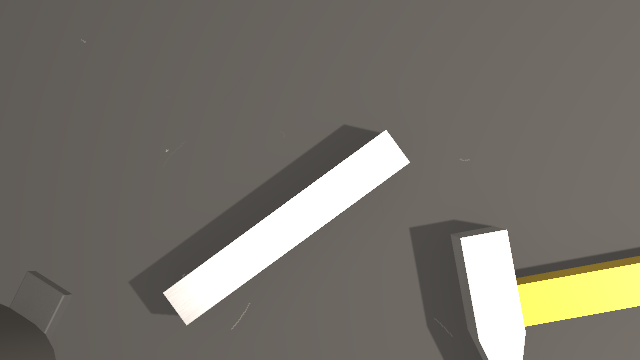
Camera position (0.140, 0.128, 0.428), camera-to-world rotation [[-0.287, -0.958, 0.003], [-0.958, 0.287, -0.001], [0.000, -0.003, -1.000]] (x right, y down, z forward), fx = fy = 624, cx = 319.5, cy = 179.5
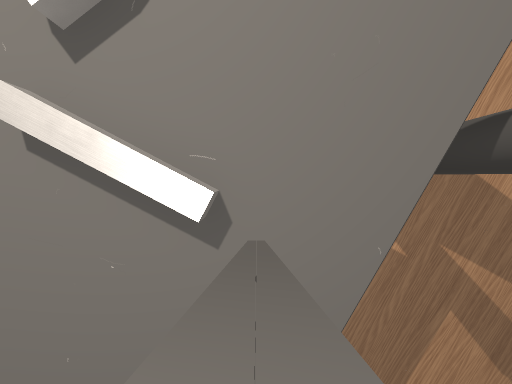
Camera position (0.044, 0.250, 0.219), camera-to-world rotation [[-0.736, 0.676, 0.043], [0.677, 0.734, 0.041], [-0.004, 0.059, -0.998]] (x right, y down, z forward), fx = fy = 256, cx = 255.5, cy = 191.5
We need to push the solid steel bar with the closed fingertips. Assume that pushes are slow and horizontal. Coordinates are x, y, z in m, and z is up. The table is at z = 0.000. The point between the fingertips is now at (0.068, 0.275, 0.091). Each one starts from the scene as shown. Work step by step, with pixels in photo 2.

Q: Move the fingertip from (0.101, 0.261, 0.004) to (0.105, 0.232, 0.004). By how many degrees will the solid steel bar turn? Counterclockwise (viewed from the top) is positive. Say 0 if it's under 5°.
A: Center of mass: (110, 153)
Path: (215, 232) to (189, 210)
Looking along the push, its line passes 0.001 m right of the center of mass.
That leaves almost no lever to turn it.
Answer: 0

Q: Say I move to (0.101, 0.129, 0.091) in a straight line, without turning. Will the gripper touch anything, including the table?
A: Path of the gripper's tip: (256, 245) to (4, 75)
Height above the table: 0.091 m to 0.091 m
Nothing is in the way.
Answer: No
